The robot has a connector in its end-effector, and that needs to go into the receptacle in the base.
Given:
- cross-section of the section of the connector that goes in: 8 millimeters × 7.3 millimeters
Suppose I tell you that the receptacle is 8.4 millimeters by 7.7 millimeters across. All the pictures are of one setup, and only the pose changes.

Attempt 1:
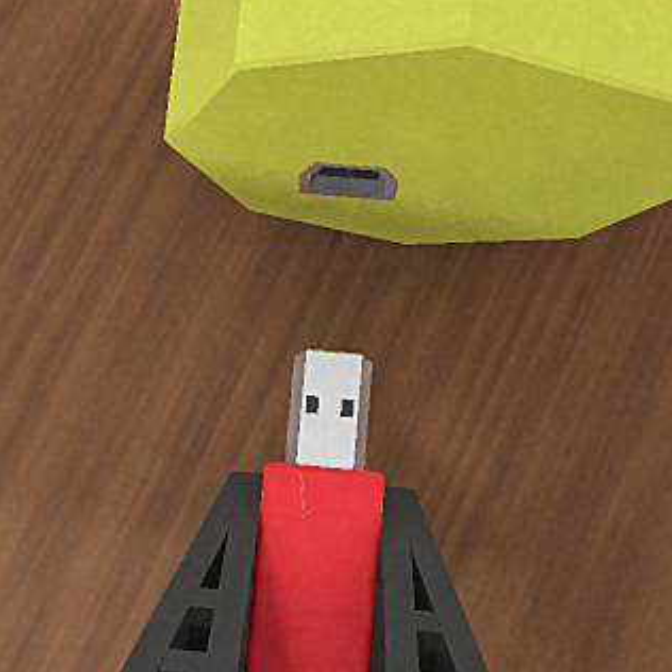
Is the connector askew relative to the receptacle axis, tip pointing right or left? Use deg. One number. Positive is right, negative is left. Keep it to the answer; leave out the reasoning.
0
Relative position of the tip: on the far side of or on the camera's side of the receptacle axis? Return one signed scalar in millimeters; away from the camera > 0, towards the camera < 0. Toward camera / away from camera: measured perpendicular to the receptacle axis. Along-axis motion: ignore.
0.0
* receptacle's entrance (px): (348, 181)
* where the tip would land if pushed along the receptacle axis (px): (348, 181)
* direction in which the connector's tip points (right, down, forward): [0.10, -0.97, 0.23]
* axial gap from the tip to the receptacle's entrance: 19.6 mm

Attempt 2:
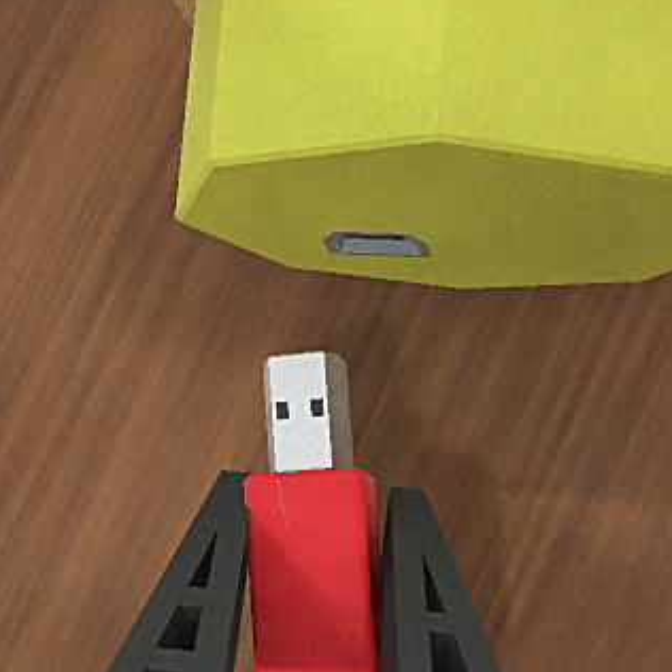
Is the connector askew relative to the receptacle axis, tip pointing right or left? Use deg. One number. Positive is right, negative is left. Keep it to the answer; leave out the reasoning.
-8
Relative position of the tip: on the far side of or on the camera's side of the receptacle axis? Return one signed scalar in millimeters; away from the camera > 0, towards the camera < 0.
+3.4
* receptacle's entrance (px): (375, 244)
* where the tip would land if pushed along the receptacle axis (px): (311, 247)
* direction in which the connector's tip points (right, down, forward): [-0.06, -0.98, 0.20]
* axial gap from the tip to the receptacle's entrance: 11.8 mm

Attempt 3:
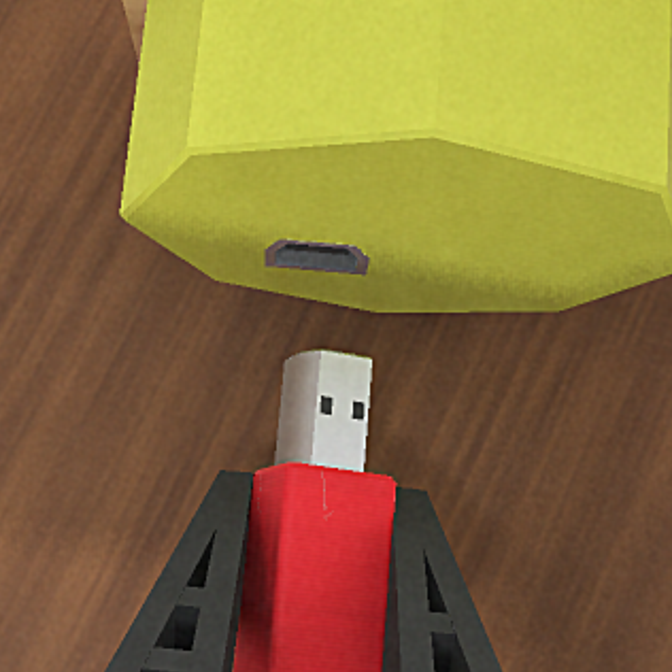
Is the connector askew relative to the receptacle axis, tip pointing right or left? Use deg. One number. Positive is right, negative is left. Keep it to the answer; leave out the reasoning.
0
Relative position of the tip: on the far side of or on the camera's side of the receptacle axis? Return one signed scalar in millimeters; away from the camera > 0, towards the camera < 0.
+5.2
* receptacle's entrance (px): (316, 256)
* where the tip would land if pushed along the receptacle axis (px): (340, 273)
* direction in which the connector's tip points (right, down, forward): [0.10, -0.97, 0.23]
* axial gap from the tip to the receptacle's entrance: 9.3 mm

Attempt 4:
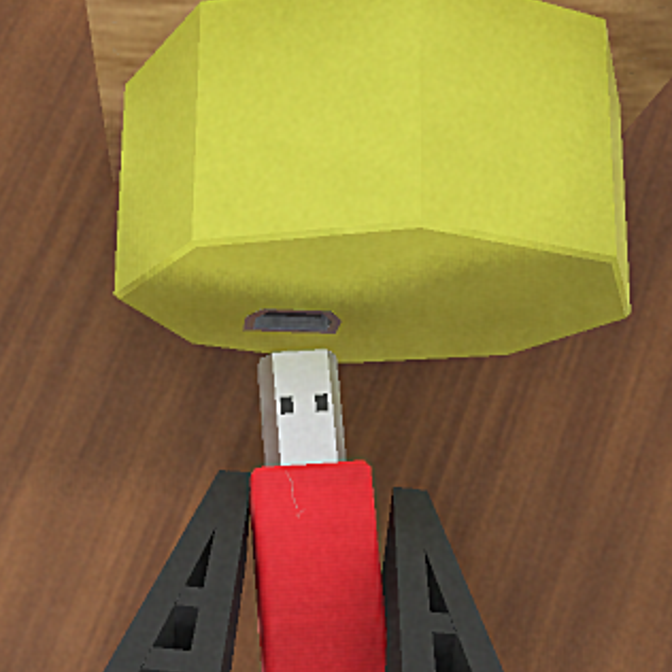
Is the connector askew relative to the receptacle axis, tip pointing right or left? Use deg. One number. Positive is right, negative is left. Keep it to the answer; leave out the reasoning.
-6
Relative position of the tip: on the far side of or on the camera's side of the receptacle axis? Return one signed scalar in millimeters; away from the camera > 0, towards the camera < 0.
-7.1
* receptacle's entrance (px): (292, 321)
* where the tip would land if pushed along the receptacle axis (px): (298, 304)
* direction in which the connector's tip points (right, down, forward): [-0.07, -0.96, 0.26]
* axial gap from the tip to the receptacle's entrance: 5.7 mm

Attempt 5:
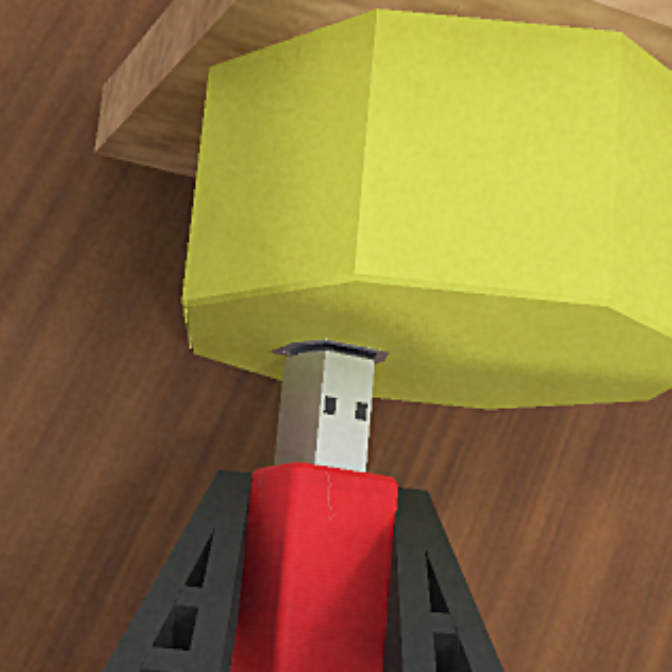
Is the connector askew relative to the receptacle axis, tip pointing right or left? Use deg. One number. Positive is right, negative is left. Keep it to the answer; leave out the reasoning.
0
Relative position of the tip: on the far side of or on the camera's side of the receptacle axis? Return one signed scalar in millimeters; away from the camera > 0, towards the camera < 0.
0.0
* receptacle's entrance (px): (334, 353)
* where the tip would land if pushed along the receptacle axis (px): (334, 353)
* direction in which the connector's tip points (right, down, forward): [0.11, -0.97, 0.24]
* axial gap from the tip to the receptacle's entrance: 0.6 mm

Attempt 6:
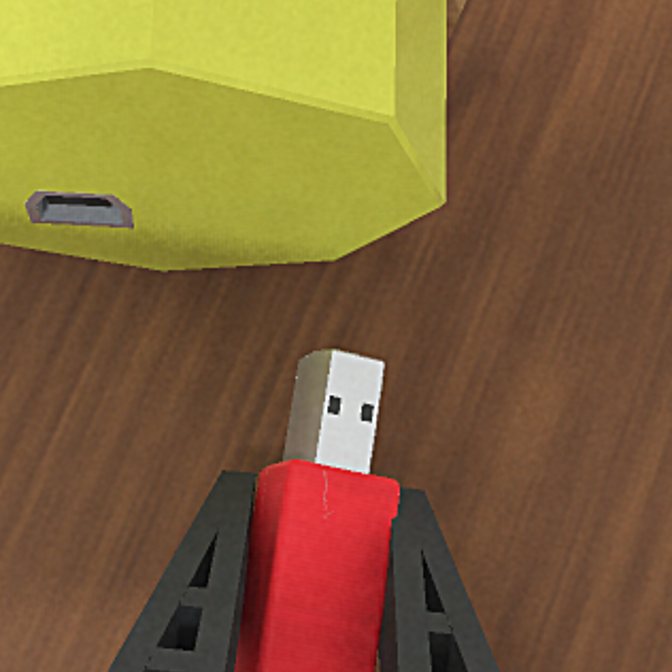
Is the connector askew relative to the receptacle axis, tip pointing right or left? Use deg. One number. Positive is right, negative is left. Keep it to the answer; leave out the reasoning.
+7
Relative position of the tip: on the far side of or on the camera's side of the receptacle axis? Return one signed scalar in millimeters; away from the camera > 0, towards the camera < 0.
+7.7
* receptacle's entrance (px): (78, 209)
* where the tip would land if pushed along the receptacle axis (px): (349, 247)
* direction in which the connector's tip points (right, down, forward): [0.17, -0.96, 0.24]
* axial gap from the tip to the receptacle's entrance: 12.3 mm

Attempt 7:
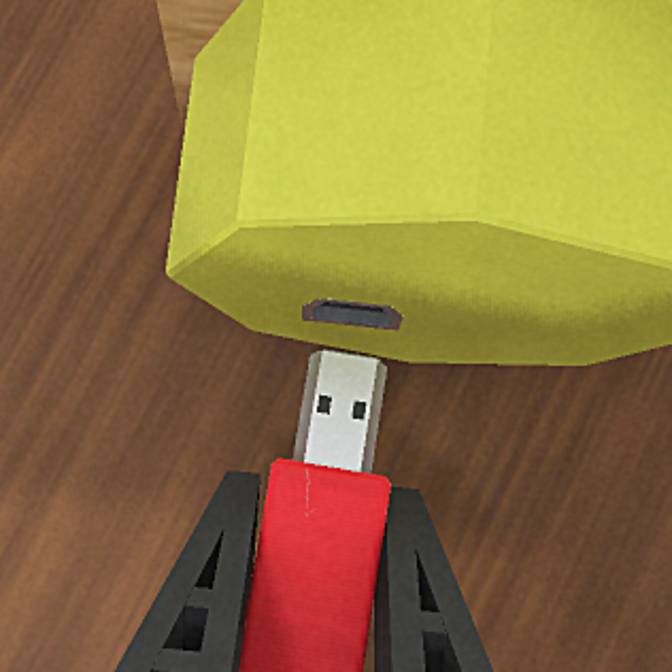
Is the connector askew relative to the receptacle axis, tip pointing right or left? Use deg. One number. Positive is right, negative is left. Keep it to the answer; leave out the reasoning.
+3
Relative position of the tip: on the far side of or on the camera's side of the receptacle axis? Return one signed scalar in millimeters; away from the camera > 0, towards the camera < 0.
-1.5
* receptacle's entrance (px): (352, 313)
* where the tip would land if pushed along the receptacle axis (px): (353, 310)
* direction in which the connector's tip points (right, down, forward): [0.18, -0.96, 0.23]
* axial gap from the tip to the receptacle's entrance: 5.4 mm

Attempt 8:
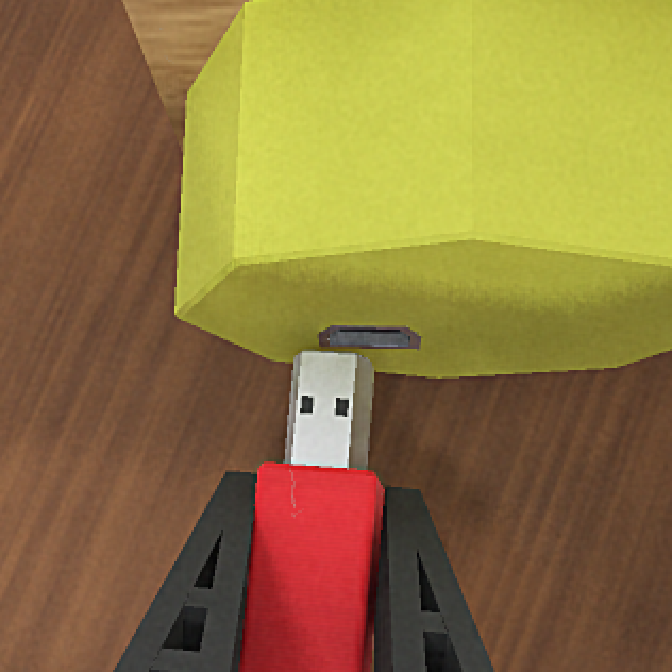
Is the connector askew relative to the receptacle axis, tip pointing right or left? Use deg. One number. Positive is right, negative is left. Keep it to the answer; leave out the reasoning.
+3
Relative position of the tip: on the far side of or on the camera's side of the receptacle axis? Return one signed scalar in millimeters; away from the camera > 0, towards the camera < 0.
+0.3
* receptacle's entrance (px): (369, 337)
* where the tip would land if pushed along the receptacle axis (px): (333, 337)
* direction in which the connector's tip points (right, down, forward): [0.10, -0.97, 0.23]
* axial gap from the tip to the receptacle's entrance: 2.3 mm
